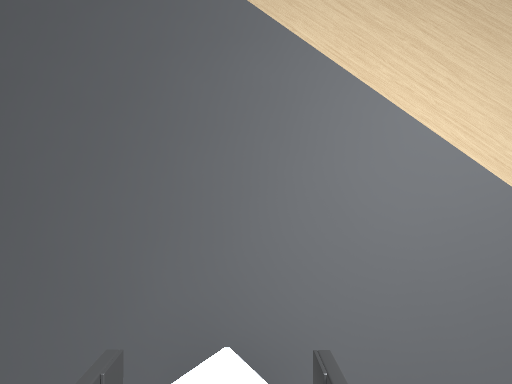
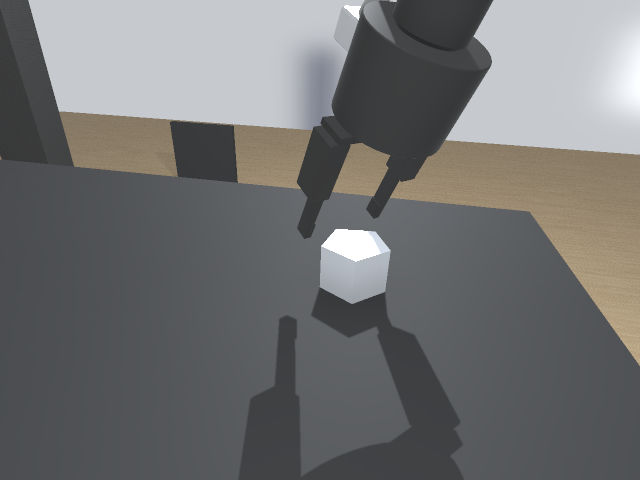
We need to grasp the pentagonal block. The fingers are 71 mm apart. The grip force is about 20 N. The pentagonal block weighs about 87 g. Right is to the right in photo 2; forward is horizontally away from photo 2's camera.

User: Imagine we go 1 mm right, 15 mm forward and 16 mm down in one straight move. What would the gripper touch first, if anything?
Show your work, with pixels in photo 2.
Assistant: Path of the gripper's tip: (339, 222) to (339, 230)
Height above the table: 52 mm to 36 mm
Nothing is in the way.
Answer: Nothing
